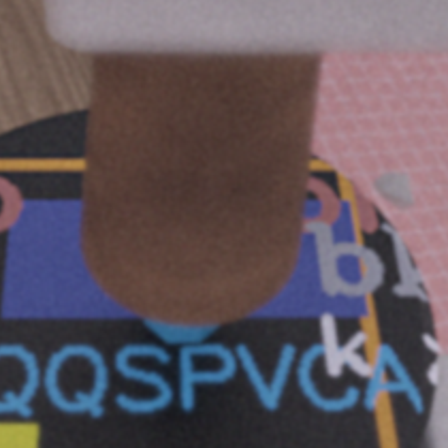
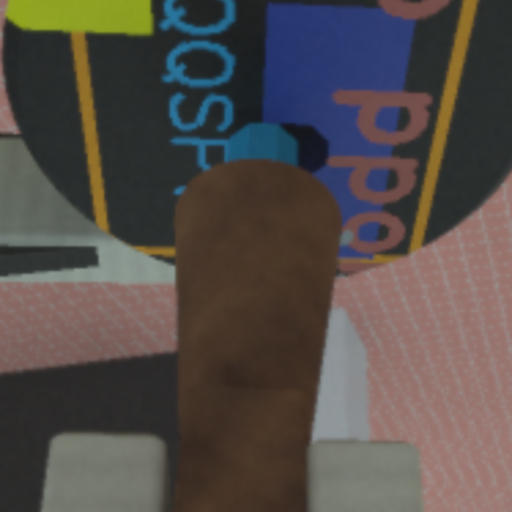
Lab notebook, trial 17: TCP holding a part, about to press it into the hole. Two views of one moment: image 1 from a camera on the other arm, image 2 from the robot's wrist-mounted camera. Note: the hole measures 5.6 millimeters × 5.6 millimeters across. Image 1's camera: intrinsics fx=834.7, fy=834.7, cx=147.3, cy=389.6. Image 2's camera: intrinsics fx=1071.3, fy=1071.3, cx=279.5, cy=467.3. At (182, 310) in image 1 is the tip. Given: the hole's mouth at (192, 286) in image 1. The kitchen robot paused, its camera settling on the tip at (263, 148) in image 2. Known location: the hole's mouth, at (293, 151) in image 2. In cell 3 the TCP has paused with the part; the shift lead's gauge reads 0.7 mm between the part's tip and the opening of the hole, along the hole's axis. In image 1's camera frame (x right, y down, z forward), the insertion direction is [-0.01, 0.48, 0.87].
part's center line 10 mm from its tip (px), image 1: (191, 215)
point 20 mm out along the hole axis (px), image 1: (214, 43)
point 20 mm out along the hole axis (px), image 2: (295, 349)
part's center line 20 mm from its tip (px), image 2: (250, 350)
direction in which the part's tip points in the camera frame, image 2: [0.03, -0.85, 0.52]
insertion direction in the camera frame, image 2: [0.00, -0.85, 0.53]
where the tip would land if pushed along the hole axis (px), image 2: (263, 142)
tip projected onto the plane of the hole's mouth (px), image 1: (182, 315)
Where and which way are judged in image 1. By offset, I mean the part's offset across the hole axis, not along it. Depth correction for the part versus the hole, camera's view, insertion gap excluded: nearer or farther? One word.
farther
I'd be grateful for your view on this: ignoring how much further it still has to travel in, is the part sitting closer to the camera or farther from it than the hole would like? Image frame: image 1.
closer
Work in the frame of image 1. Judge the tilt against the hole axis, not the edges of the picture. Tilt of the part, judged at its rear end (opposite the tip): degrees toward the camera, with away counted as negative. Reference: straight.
2°
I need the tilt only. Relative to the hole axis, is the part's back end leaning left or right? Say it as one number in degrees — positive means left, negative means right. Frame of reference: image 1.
-1
